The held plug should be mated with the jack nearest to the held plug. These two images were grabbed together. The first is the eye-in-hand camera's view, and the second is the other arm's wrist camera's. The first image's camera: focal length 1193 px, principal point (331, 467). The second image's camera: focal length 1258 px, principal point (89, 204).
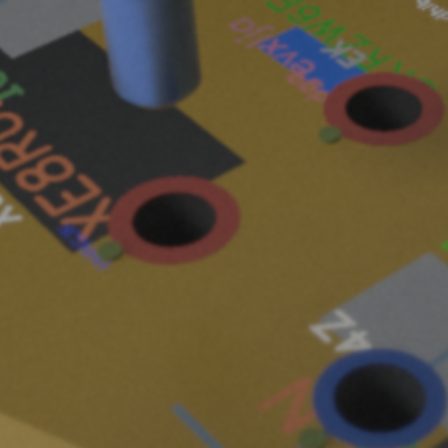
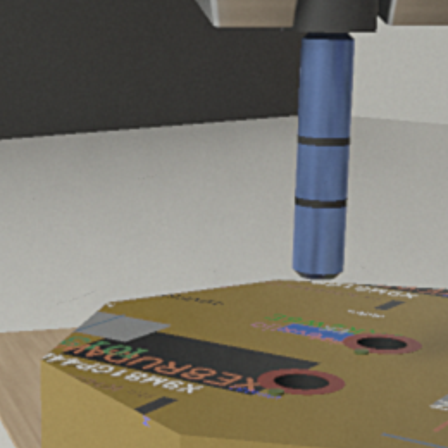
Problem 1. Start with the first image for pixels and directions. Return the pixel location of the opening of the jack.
(174, 219)

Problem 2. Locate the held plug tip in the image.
(158, 90)

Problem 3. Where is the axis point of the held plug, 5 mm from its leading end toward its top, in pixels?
(150, 28)

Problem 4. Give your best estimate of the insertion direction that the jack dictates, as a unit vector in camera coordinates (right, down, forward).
[0.02, 0.61, 0.79]

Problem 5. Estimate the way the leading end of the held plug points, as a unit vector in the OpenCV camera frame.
[0.00, 0.60, 0.80]

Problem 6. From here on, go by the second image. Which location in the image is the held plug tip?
(317, 276)

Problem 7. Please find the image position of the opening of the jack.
(301, 381)

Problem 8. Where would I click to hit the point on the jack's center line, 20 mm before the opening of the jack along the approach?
(305, 226)

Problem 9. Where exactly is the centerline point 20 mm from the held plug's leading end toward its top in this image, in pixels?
(324, 114)

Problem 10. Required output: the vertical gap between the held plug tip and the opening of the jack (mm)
14.2 mm

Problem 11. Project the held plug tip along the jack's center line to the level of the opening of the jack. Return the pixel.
(314, 387)

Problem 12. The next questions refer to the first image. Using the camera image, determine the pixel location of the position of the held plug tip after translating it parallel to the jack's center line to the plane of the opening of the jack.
(181, 239)

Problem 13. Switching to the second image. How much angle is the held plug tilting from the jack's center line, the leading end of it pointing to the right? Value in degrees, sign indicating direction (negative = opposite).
-1

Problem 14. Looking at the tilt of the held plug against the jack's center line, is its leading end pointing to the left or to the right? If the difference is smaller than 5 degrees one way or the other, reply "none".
none

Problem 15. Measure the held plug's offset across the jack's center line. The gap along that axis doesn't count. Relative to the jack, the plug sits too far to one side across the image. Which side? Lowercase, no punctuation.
right

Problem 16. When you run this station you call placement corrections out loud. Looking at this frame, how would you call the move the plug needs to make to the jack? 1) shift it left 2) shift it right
1

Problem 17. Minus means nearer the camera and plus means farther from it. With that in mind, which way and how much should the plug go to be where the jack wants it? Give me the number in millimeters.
+2.0 mm

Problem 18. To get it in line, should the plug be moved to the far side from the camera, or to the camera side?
To the far side from the camera, 2.0 mm.

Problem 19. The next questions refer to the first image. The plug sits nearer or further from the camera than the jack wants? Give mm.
Nearer, 2.6 mm.

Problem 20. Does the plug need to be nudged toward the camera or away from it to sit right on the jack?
Away from it

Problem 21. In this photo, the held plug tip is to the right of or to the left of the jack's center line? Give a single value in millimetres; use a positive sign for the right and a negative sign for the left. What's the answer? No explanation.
0.3
